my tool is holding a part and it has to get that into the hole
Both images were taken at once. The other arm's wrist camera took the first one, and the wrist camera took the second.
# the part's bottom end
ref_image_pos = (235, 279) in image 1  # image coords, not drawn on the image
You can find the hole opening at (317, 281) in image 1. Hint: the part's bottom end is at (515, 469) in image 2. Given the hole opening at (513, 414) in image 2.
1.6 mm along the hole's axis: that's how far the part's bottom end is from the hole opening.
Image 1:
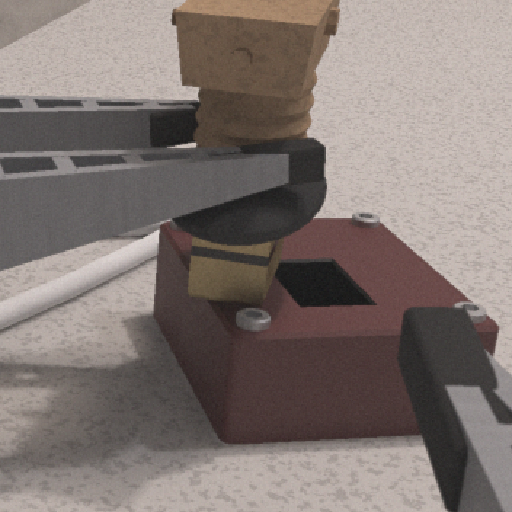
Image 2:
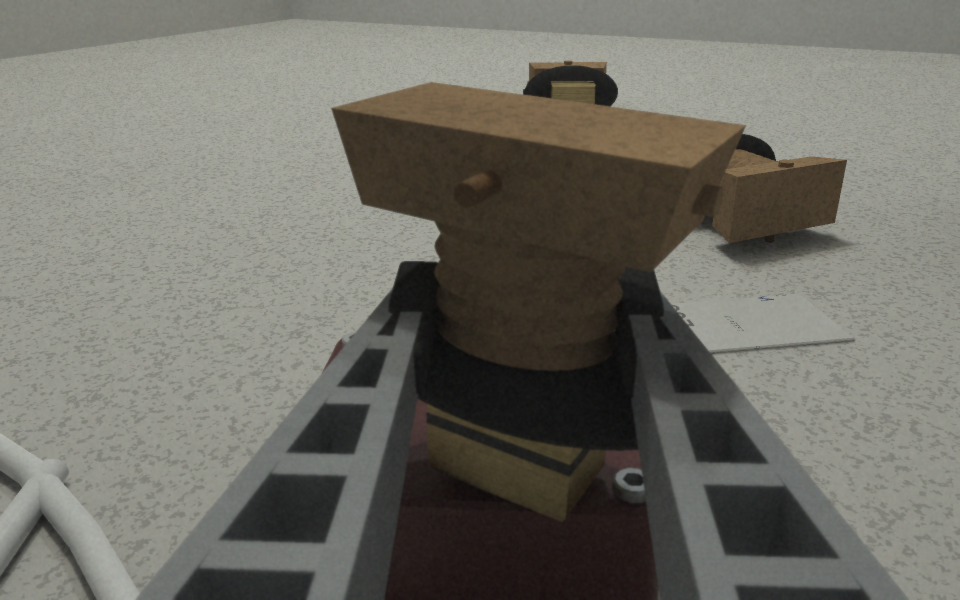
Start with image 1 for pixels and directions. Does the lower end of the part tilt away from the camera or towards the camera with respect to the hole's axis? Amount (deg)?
away, 2 deg
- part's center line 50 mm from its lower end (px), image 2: (531, 186)
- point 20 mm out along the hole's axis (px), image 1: (329, 194)
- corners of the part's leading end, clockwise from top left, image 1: (212, 253), (278, 263), (260, 307), (189, 296)
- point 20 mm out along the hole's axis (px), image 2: (513, 322)

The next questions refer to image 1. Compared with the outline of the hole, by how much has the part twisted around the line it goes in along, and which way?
Clockwise, 26°.

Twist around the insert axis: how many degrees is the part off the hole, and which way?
26°, clockwise

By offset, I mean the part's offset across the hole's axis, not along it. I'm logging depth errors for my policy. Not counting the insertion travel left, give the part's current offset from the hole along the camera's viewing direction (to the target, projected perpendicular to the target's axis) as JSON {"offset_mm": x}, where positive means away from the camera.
{"offset_mm": -7.8}

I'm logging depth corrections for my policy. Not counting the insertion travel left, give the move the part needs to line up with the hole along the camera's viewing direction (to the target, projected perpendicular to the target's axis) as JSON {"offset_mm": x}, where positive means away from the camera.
{"offset_mm": 7.8}
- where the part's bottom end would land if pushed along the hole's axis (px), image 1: (234, 286)

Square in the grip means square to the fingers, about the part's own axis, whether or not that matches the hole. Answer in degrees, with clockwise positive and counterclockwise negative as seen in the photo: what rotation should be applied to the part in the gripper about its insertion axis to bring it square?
-27°

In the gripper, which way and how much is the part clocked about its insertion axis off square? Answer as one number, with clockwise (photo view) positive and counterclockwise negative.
27°
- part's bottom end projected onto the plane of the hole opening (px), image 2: (515, 477)
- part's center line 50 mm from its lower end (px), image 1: (262, 44)
